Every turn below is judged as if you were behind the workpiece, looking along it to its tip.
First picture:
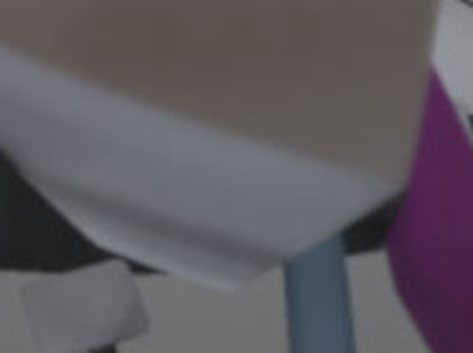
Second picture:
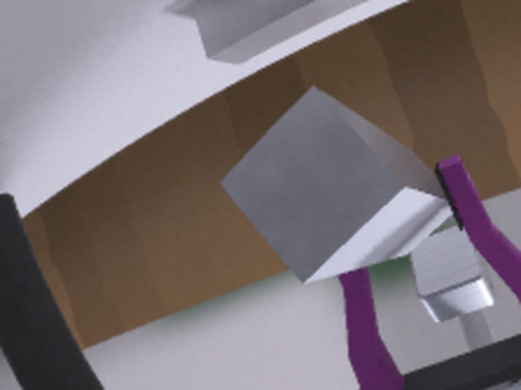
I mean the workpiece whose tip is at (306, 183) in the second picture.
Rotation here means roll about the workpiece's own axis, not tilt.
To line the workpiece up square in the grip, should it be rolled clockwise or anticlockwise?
anticlockwise

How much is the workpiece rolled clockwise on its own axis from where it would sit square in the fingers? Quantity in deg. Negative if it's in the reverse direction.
21
